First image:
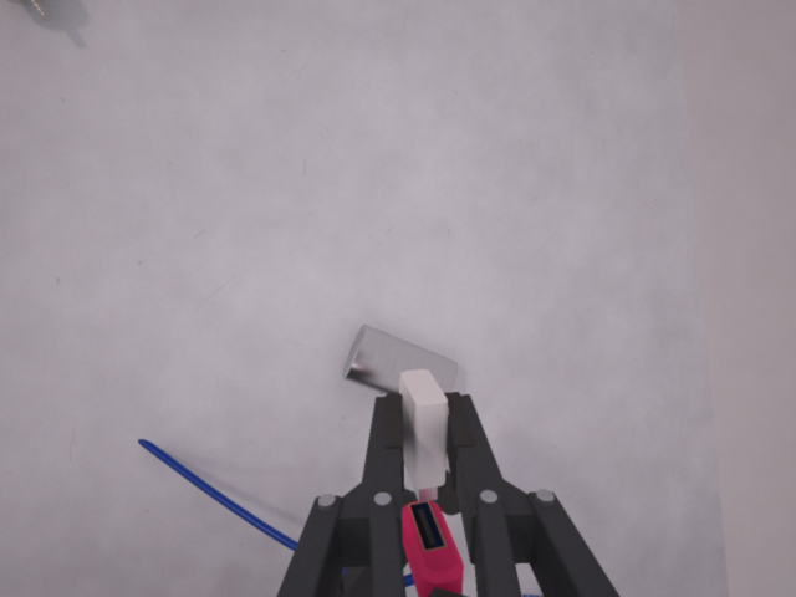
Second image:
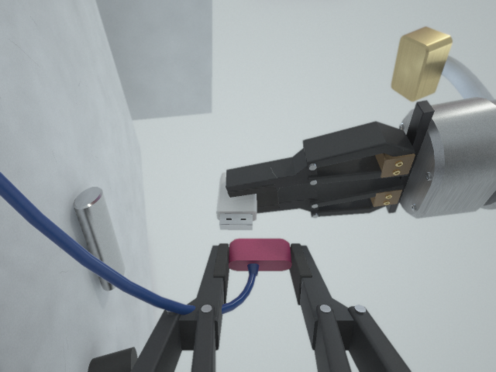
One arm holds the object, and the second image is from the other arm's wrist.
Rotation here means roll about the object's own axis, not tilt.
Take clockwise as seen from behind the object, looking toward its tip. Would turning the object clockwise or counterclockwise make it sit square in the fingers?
clockwise

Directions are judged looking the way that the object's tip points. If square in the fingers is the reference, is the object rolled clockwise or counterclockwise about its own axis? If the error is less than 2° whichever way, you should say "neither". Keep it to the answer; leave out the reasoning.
counterclockwise

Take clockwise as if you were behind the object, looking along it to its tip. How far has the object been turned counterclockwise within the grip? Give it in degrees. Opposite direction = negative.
13

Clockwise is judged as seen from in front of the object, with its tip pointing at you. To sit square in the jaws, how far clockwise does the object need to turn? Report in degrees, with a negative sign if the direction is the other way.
-13
